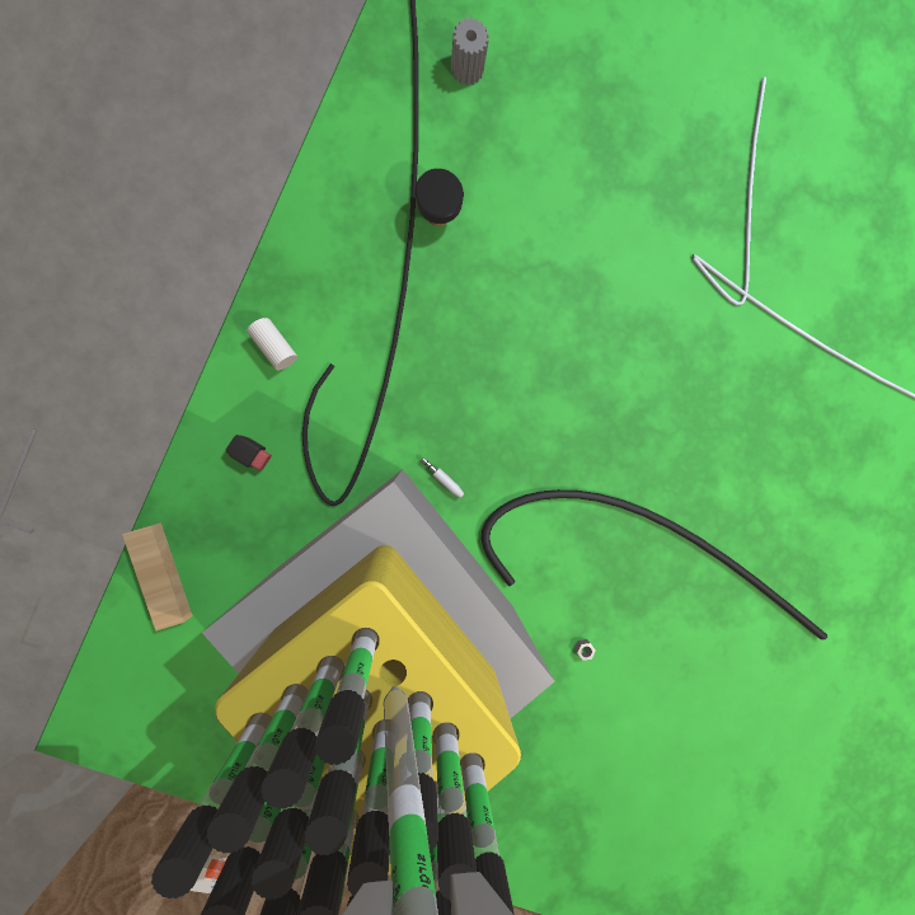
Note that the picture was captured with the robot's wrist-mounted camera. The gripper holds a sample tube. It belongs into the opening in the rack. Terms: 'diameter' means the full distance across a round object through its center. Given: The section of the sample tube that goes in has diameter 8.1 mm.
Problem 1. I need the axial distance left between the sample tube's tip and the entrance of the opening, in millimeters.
9

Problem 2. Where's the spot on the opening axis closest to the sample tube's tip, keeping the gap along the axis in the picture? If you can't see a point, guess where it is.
(390, 687)

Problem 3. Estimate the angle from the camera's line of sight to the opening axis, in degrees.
31

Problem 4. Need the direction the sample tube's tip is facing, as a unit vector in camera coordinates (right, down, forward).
[-0.21, -0.03, 0.98]

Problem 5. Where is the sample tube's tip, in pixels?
(394, 688)

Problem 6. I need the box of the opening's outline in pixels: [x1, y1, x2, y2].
[378, 659, 406, 686]

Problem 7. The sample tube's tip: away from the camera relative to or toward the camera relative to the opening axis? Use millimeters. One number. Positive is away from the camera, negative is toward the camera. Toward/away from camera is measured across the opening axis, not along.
0

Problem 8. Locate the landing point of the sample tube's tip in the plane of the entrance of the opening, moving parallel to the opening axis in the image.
(395, 674)

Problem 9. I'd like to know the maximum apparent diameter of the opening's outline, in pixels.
28

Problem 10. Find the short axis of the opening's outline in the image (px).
27

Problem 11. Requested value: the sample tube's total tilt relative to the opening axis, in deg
7
